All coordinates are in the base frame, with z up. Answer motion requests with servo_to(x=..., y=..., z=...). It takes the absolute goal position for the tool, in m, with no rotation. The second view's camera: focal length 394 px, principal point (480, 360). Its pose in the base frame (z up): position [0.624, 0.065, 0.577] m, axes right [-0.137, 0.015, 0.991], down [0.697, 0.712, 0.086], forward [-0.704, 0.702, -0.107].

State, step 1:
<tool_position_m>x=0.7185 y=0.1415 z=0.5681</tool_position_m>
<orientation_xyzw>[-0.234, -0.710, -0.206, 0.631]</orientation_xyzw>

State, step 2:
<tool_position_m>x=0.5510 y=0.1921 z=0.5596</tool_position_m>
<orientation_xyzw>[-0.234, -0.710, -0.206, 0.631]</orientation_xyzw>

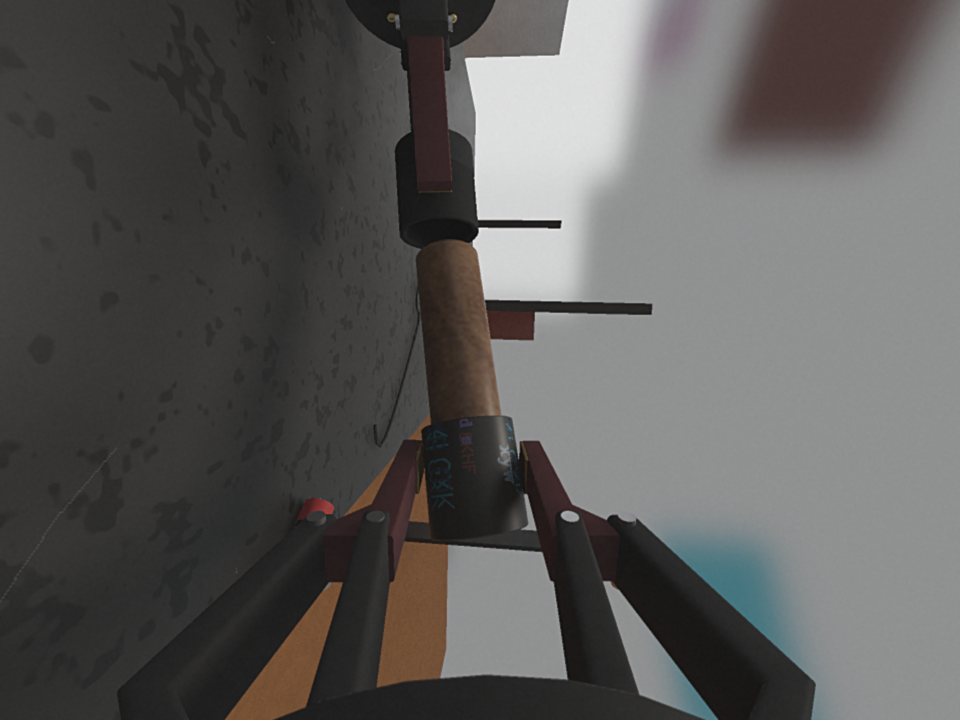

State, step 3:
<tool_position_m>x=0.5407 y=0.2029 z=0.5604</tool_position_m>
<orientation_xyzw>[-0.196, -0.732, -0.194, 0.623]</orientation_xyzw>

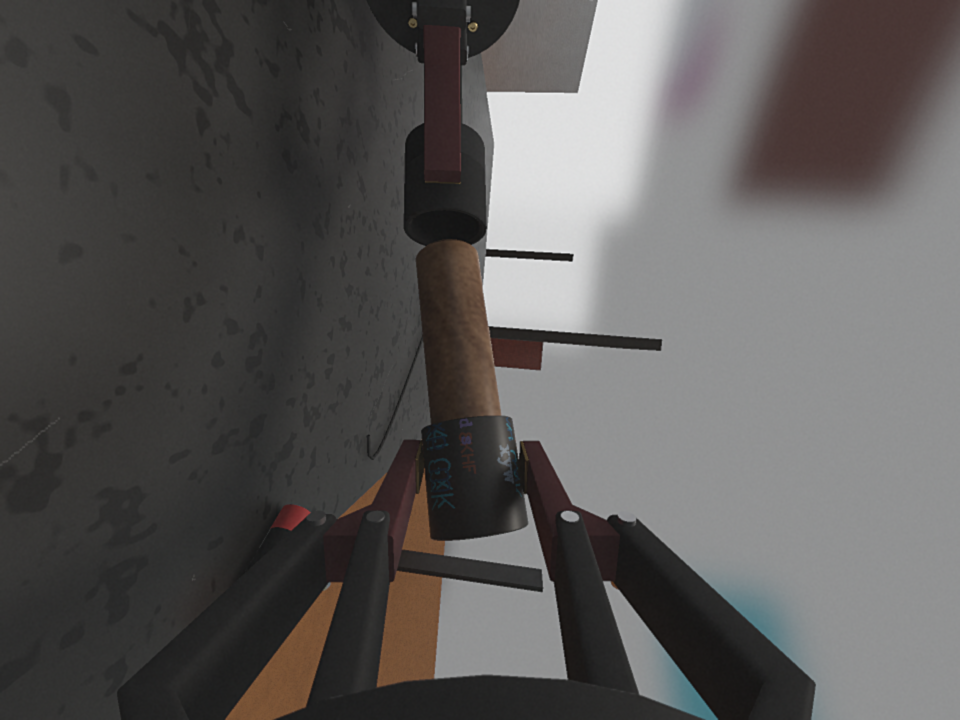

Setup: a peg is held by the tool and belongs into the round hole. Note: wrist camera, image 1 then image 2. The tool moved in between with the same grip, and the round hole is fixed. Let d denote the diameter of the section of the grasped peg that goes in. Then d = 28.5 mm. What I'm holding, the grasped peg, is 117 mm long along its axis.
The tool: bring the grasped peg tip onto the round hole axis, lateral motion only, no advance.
servo_to(x=0.5469, y=0.1939, z=0.5618)

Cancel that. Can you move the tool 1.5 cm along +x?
servo_to(x=0.5557, y=0.2029, z=0.5604)
